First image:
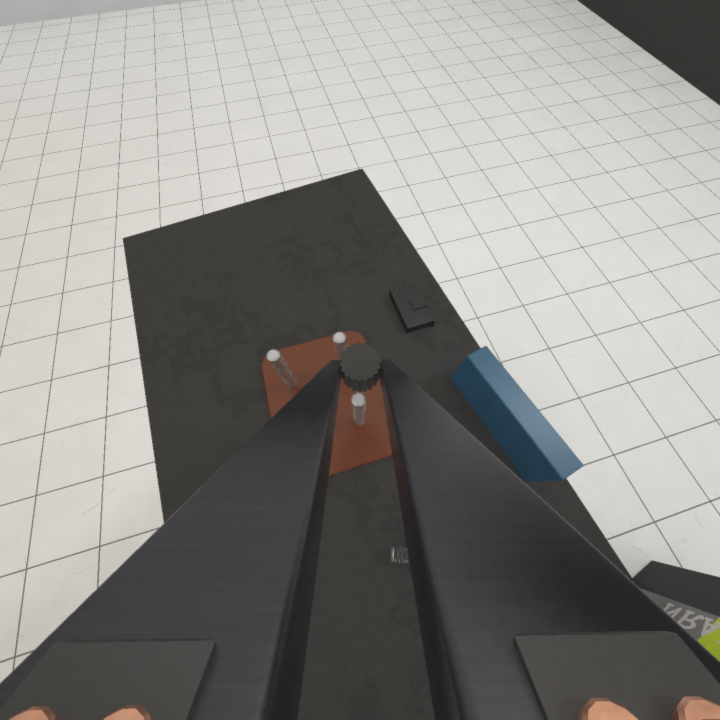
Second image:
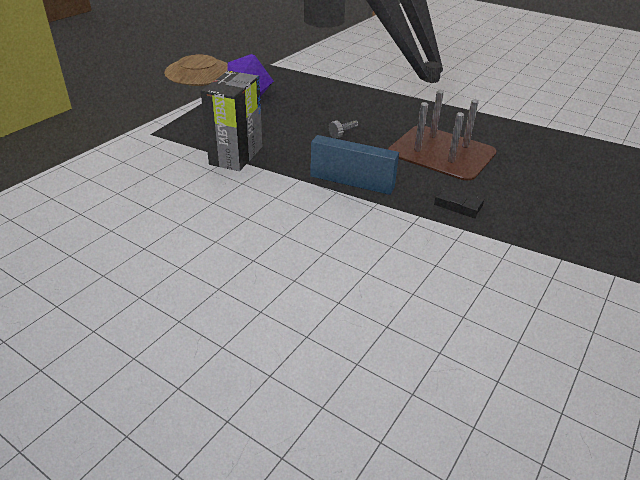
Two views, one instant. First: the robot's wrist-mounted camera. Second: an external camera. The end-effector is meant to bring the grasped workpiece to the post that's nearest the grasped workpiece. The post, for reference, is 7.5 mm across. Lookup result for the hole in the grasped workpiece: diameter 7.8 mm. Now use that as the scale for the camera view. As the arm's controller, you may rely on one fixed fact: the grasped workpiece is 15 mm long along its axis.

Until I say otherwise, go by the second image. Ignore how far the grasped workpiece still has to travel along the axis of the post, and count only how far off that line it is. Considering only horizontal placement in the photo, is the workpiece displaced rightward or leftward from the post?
It's displaced rightward.

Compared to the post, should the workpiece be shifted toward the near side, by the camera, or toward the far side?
Toward the far side, 3.3 mm.

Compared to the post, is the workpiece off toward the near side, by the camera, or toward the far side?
Toward the near side, 3.3 mm.

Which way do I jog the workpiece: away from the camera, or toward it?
away
